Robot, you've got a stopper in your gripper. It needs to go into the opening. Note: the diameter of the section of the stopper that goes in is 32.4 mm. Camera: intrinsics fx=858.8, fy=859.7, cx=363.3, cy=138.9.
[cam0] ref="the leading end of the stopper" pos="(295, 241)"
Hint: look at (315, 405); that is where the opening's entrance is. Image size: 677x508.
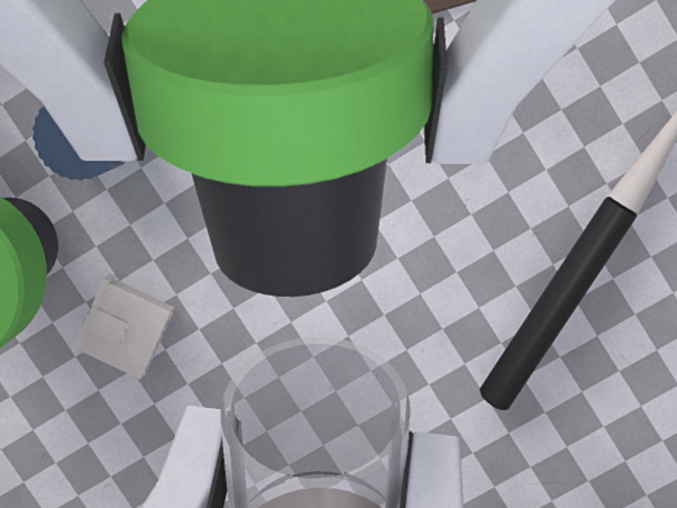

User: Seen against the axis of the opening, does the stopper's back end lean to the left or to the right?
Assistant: left

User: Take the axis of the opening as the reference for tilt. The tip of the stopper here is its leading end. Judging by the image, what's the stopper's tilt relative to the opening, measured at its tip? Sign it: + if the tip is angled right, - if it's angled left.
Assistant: 2°

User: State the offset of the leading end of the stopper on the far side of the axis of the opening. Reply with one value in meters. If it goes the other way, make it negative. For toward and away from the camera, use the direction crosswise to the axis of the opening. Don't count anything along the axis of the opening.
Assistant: 0.0010

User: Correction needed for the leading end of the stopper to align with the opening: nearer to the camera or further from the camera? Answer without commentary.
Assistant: nearer
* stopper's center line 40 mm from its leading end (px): (280, 28)
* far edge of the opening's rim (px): (314, 343)
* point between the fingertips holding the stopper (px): (286, 138)
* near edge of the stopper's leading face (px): (296, 296)
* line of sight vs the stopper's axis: 52 deg
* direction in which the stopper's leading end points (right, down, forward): [0.02, 0.85, 0.53]
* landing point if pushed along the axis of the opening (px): (299, 401)
